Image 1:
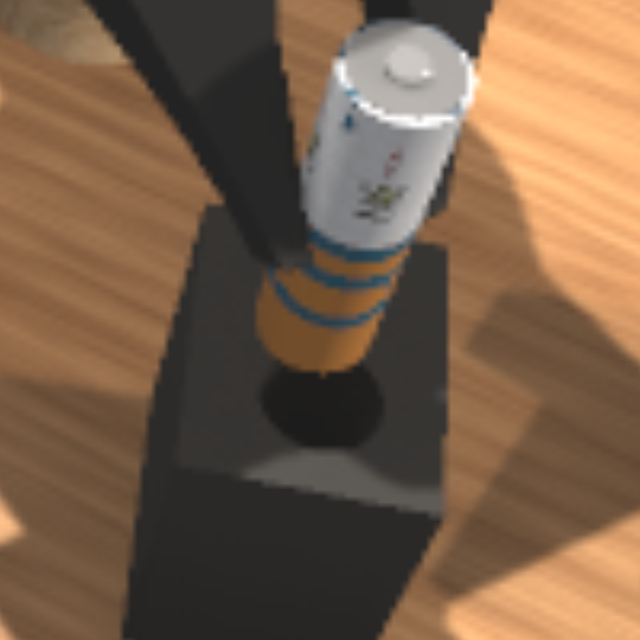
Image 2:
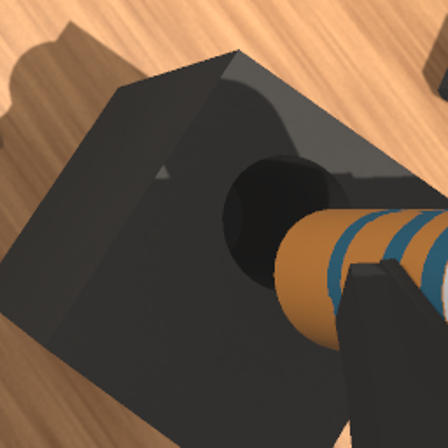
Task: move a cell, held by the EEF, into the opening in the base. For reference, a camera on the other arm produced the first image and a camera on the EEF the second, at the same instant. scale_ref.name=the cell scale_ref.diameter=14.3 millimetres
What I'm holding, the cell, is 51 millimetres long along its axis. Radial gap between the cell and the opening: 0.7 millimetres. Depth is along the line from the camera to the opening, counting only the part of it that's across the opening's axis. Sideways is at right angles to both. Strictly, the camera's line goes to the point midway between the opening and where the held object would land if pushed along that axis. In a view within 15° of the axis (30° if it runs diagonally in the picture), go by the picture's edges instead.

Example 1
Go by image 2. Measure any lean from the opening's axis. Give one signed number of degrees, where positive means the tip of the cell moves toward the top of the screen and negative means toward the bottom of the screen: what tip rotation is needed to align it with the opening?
2
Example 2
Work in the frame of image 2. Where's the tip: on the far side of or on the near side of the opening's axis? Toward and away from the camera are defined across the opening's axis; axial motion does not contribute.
far side
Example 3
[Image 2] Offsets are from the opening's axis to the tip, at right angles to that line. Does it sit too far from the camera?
Yes.
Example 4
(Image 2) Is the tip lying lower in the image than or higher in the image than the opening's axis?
lower
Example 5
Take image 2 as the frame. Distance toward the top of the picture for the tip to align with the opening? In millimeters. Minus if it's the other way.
5
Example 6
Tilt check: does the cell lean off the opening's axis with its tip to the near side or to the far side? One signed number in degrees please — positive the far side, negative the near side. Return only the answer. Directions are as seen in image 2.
-2
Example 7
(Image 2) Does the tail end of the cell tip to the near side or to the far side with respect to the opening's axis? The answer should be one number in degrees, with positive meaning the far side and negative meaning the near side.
2
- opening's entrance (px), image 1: (321, 398)
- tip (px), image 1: (312, 324)
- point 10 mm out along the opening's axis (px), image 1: (338, 354)
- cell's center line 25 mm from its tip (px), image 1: (355, 208)
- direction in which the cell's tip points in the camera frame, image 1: [-0.02, 0.61, 0.80]
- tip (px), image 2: (337, 278)
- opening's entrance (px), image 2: (288, 223)
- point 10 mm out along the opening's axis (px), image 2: (332, 227)
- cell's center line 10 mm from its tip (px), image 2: (395, 285)
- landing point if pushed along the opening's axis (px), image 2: (294, 270)
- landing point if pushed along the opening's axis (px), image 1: (296, 366)
